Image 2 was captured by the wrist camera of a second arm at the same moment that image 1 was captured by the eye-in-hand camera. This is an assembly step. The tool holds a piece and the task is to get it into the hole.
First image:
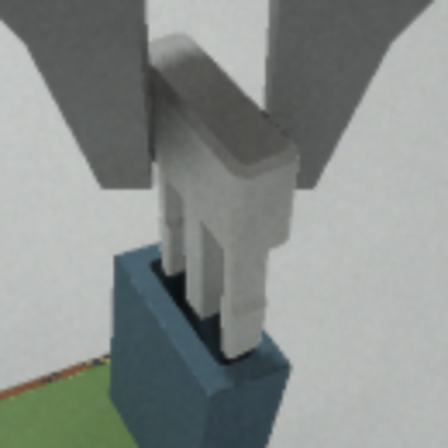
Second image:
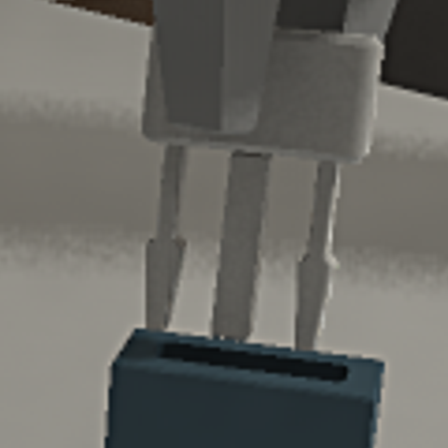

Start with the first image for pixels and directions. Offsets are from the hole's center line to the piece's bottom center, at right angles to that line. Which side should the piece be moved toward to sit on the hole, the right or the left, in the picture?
left
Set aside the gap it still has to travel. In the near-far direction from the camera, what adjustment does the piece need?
Move it farther from the camera.
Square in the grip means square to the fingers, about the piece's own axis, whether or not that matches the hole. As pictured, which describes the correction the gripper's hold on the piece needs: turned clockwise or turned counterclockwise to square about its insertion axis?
It needs to be turned clockwise.
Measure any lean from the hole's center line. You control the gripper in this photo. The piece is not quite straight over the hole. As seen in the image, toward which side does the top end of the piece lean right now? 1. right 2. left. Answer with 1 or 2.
2
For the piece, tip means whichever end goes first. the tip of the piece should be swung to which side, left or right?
left
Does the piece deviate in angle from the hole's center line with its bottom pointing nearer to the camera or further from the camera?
Further
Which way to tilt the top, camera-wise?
Away from the camera.
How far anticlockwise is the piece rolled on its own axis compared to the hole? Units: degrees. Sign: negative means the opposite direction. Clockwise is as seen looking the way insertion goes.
0
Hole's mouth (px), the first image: (200, 306)
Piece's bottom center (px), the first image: (210, 304)
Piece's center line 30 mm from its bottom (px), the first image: (210, 148)
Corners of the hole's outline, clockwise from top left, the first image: (146, 262), (181, 251), (257, 354), (220, 368)
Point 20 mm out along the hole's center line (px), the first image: (215, 208)
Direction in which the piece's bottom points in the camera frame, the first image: [0.00, 0.57, 0.82]
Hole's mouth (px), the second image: (249, 361)
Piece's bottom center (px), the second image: (231, 336)
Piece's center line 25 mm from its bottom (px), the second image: (255, 134)
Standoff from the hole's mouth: 3 mm
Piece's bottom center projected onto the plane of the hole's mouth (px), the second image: (229, 358)
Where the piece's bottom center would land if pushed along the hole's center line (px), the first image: (207, 317)
